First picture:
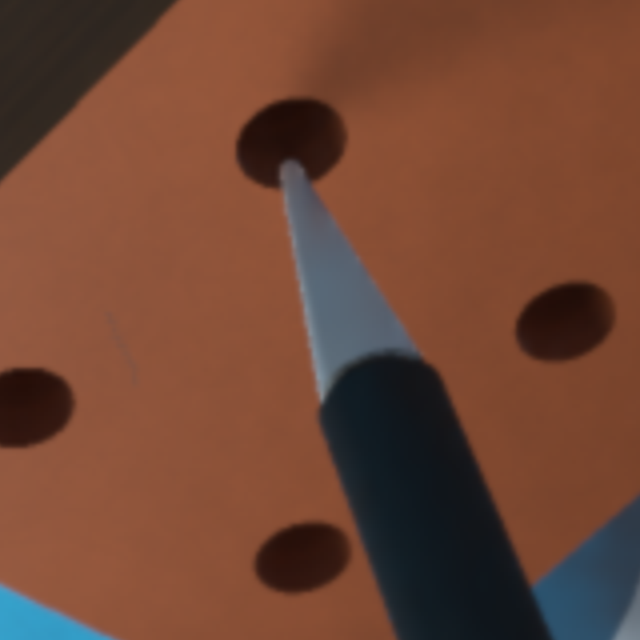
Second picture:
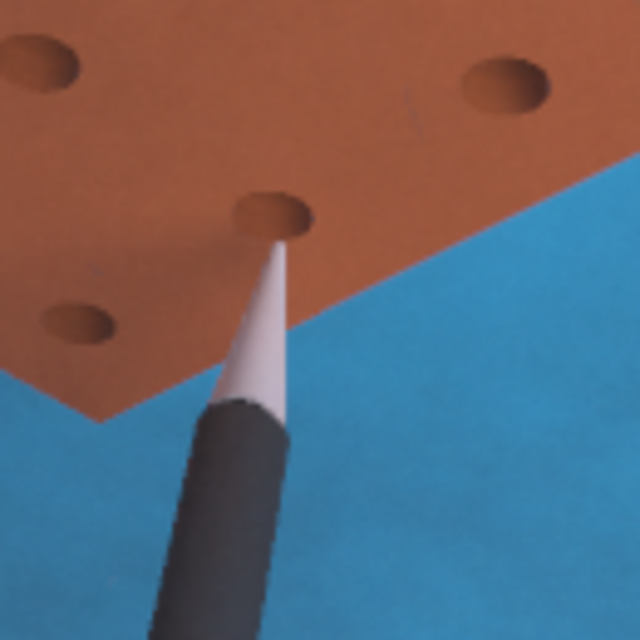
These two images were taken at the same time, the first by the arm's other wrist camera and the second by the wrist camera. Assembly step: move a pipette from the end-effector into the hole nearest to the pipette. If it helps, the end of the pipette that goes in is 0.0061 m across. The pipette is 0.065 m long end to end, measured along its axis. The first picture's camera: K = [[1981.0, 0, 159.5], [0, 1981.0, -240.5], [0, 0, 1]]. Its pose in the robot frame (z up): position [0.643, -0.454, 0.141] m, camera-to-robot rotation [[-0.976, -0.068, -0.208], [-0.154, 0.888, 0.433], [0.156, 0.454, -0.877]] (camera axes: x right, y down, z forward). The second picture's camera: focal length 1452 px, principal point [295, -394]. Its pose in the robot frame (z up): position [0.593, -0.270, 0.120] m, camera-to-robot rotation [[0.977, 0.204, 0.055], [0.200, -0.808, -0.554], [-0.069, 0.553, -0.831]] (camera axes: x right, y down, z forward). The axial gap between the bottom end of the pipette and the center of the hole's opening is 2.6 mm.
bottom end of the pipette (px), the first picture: [288, 167]
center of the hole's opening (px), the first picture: [291, 144]
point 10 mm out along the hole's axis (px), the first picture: [328, 253]
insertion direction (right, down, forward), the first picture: [-0.16, -0.45, 0.88]
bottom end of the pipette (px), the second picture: [278, 247]
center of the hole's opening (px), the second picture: [272, 216]
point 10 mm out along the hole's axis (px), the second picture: [262, 329]
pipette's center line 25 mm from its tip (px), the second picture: [221, 543]
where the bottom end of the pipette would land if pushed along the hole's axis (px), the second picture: [281, 219]
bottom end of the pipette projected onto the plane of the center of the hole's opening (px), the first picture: [280, 141]
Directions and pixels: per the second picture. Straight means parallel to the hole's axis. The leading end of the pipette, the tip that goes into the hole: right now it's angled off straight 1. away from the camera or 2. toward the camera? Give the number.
1
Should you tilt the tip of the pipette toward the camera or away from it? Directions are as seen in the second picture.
toward
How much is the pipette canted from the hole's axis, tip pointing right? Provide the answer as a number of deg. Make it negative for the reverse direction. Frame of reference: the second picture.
5
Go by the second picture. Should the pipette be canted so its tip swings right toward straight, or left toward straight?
Left
